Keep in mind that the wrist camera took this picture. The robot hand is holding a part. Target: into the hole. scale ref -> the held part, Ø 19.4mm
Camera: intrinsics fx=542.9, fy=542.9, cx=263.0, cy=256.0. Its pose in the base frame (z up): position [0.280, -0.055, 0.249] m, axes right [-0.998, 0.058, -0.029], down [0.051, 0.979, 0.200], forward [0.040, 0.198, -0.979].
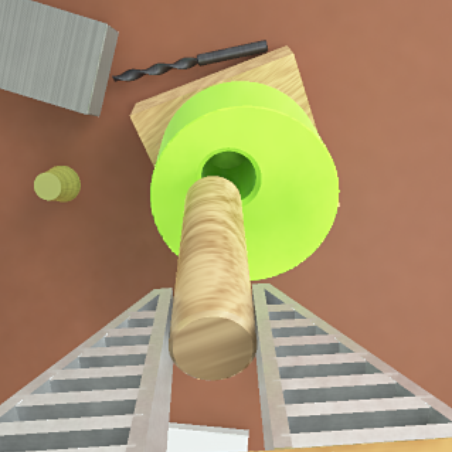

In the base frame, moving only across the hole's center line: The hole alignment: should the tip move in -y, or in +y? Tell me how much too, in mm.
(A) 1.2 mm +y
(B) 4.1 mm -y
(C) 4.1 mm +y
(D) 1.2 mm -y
B
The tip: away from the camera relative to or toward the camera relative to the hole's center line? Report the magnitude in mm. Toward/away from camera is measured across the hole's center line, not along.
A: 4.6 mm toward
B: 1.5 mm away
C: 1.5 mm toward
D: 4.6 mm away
D
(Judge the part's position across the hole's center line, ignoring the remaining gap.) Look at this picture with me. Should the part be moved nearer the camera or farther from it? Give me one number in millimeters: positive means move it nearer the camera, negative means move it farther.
+4.6 mm
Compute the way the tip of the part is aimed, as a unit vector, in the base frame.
[0.09, -0.31, -0.95]
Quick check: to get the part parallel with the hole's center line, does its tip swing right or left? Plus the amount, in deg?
0°
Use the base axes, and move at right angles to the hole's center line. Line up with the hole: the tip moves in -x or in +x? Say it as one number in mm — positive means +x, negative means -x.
-6.0
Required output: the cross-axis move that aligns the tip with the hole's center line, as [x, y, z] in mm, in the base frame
[-6.0, -4.1, 0.8]
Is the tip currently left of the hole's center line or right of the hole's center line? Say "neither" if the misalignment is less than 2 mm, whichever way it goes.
Left
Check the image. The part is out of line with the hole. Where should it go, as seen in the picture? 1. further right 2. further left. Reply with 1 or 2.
1
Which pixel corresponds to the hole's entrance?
(228,179)
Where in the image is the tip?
(213,201)
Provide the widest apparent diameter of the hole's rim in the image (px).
56 px
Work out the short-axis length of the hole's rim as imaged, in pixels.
52 px
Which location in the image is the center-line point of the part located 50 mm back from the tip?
(213,275)
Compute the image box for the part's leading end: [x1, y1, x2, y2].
[188, 177, 238, 224]
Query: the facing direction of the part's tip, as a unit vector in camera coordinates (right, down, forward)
[-0.08, -0.48, 0.87]
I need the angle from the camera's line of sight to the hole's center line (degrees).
21°
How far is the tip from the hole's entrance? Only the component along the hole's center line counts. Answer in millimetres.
8.8 mm
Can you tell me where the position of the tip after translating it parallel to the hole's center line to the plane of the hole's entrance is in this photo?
(213,191)
